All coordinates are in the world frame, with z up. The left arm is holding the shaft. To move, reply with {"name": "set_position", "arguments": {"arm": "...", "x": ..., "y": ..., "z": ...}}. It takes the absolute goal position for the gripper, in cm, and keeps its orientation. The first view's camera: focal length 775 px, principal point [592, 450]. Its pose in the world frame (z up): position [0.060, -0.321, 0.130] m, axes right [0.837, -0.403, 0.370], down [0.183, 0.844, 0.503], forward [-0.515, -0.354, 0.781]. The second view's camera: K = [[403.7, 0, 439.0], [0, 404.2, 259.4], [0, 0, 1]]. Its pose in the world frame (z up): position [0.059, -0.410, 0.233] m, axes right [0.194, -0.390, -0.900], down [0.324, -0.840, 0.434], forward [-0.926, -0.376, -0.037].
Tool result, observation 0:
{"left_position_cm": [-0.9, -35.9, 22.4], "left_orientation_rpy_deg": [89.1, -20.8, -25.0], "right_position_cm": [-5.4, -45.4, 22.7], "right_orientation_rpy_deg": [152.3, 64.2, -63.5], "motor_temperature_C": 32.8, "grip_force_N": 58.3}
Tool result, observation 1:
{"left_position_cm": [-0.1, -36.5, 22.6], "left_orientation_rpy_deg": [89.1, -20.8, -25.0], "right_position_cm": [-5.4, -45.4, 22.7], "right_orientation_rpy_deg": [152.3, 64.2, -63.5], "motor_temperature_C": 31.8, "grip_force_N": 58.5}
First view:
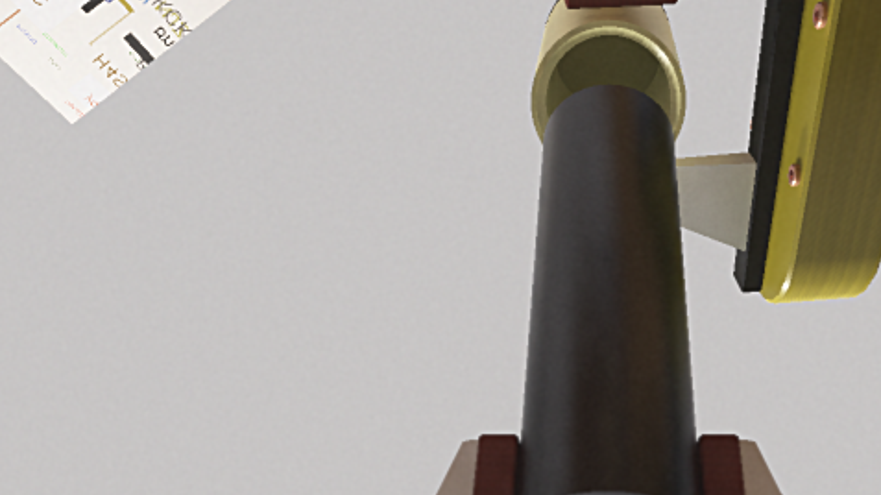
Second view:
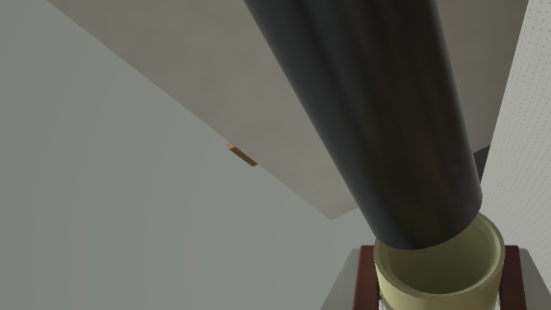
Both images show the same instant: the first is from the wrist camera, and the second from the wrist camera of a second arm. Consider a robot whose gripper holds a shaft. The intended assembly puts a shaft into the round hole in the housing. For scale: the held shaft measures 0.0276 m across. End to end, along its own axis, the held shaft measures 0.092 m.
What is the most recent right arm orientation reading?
[152.3, 64.2, -63.5]
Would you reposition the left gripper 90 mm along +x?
{"name": "set_position", "arguments": {"arm": "left", "x": 8.9, "y": -36.5, "z": 22.6}}
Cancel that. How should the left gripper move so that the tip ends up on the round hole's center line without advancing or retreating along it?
{"name": "set_position", "arguments": {"arm": "left", "x": 0.0, "y": -36.6, "z": 22.3}}
